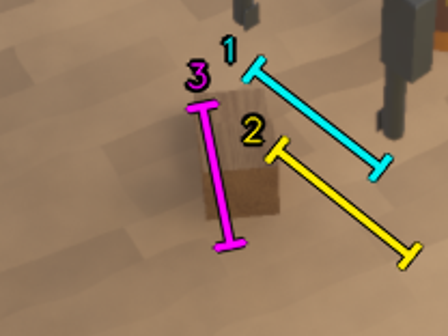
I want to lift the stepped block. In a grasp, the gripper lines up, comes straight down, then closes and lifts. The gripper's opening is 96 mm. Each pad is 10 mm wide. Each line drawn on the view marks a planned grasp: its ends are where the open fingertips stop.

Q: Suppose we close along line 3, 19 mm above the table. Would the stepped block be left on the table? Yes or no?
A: No
